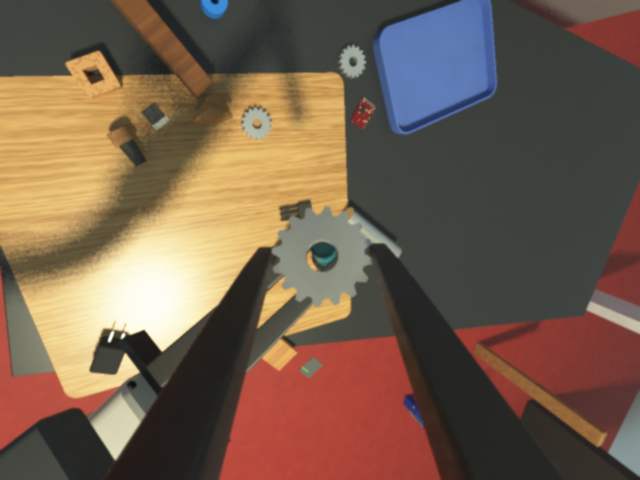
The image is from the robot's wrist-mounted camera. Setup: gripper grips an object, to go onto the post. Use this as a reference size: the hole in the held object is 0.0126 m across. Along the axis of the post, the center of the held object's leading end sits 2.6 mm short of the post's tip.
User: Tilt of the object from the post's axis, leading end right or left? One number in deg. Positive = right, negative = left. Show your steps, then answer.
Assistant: Leading end at (322, 256)
10 mm back along its center line: (322, 255)
If it were straight, that would be at (321, 254)
The difference has a component of 0.9 px right
At about 2.65 px/mm, that's 0.9 / 2.65 = 0.3 mm
Its back end leans asin(0.3 / 10) = 2° that way, so its leading end points left
So: -2
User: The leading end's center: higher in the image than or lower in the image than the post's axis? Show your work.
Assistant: Leading end at (322, 256), post at (322, 244)
Gap along the axis ≈ 2.6 mm
Pushed straight on, it lands at (322, 257)
Its miss has a component of 13.4 px toward the bottom of the picture
Scale that way ≈ 2.39 px/mm
Offset = 13.4 / 2.39 = 5.6 mm
So: Lower
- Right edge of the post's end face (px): (332, 244)
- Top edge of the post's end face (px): (322, 234)
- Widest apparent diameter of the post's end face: 20 px
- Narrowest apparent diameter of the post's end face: 20 px
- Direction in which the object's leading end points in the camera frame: [0.01, 0.11, 0.99]
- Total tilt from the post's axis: 2°
